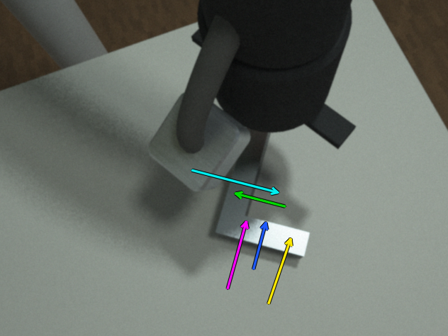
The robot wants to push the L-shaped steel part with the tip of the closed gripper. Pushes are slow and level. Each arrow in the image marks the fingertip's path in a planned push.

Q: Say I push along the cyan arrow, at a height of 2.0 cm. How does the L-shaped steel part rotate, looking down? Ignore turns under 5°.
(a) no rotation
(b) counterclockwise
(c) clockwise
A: c
